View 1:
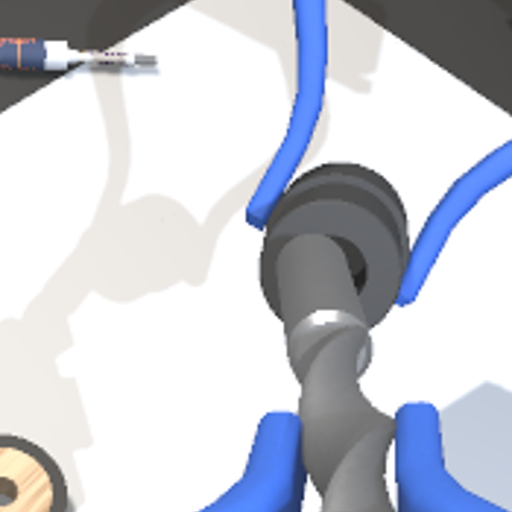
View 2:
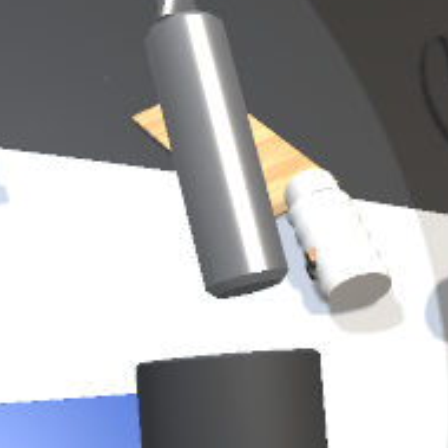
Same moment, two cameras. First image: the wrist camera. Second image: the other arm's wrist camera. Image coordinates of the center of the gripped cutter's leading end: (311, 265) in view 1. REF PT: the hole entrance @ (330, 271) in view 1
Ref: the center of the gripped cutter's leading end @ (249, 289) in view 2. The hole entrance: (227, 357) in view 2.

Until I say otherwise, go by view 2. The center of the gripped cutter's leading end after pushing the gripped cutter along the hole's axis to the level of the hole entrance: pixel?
(254, 354)

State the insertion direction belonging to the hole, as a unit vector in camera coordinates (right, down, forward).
[0.08, 0.99, -0.10]

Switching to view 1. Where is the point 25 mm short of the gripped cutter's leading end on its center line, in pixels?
(323, 319)

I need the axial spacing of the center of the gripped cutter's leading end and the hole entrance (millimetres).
8

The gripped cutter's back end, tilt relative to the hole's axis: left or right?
Right

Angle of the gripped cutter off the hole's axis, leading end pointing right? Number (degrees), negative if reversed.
-8

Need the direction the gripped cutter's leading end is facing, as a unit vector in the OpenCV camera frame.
[-0.08, -0.19, 0.98]

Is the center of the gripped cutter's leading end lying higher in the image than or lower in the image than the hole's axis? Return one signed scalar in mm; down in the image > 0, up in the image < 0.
-3

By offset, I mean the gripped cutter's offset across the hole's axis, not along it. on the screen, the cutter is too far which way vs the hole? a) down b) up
b

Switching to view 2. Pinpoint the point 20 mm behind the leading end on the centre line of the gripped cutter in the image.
(212, 143)

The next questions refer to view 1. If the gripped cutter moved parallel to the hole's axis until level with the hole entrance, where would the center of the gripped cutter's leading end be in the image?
(314, 255)

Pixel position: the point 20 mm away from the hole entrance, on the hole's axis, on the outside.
(323, 299)

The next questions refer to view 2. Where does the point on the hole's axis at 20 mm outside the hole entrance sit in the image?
(215, 204)

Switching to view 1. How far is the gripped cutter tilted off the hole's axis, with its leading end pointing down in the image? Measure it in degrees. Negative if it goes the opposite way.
-6

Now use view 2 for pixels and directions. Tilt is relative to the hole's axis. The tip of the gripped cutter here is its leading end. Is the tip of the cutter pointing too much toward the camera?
Yes

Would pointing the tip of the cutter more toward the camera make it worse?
Yes

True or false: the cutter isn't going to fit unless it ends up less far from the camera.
False

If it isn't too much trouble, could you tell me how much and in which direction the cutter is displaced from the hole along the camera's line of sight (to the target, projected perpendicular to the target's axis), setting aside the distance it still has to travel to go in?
1 mm toward the camera
